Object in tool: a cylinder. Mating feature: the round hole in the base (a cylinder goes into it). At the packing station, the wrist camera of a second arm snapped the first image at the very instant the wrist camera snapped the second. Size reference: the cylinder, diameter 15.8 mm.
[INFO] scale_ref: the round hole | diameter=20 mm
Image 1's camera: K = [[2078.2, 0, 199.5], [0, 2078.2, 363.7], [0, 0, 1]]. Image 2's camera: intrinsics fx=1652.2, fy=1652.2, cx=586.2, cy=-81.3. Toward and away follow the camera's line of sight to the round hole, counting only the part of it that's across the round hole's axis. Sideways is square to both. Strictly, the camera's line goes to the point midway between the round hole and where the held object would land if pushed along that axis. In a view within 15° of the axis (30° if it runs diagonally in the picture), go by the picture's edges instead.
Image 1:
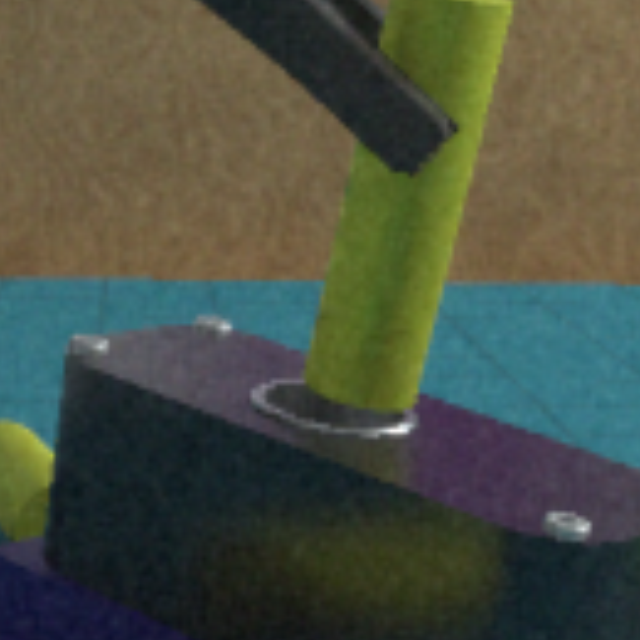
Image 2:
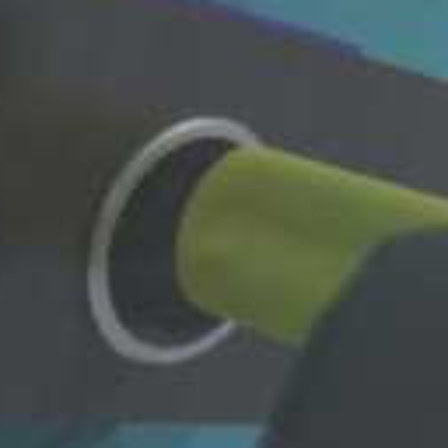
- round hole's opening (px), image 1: (333, 404)
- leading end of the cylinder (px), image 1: (358, 388)
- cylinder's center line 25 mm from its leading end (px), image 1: (400, 215)
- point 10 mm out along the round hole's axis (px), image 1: (344, 334)
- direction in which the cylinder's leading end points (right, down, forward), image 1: [-0.20, 0.93, 0.32]
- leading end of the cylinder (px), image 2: (236, 229)
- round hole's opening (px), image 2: (193, 242)
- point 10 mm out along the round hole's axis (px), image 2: (269, 269)
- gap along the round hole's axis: 2.7 mm
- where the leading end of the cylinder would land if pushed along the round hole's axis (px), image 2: (217, 222)
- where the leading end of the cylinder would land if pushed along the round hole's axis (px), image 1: (355, 407)

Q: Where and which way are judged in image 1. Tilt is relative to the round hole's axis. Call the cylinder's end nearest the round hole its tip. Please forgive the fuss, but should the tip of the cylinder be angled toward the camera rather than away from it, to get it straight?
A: Yes

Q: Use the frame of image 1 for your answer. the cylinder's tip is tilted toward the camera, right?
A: no

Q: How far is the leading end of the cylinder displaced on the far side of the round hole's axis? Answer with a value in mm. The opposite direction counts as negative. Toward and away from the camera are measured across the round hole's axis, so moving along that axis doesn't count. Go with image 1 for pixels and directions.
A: 0.4

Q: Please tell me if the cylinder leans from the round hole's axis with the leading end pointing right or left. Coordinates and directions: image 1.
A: left

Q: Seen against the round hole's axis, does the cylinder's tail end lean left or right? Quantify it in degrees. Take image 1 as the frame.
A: 4 degrees right

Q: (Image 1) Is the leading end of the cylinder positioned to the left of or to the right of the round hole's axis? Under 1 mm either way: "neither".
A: right

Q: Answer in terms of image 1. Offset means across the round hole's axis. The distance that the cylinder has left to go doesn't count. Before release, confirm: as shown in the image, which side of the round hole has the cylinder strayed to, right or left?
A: Right
